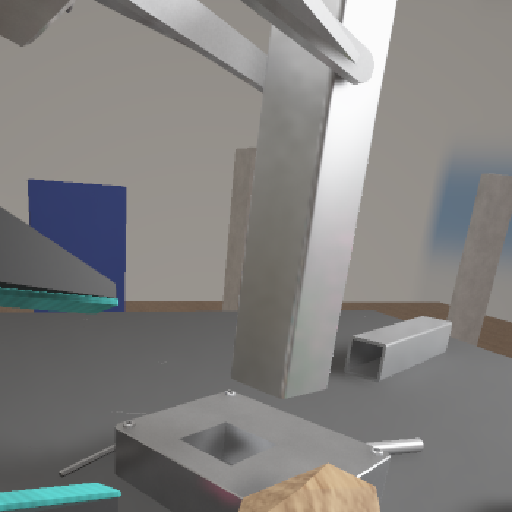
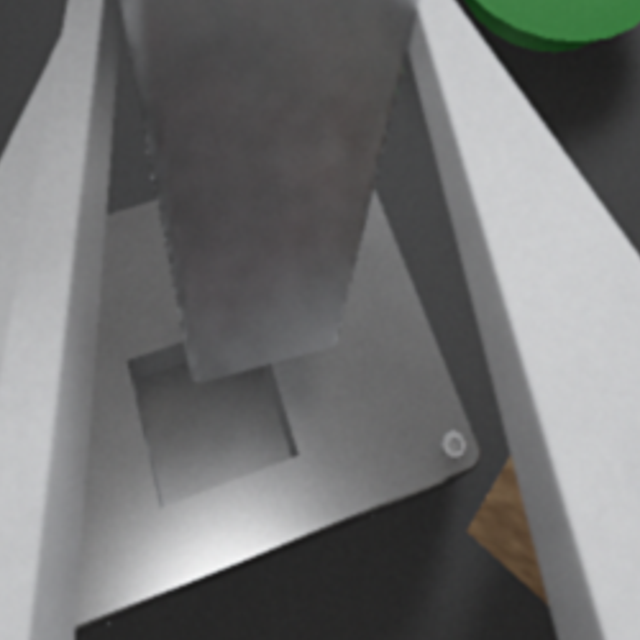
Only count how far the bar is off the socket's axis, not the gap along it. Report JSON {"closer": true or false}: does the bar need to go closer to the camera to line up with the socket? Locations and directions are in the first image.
{"closer": true}
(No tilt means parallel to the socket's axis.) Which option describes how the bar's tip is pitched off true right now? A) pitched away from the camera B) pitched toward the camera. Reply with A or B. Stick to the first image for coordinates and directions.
B
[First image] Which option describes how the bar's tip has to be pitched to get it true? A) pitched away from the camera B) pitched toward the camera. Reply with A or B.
A
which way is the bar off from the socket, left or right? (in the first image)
right
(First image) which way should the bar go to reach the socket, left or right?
left
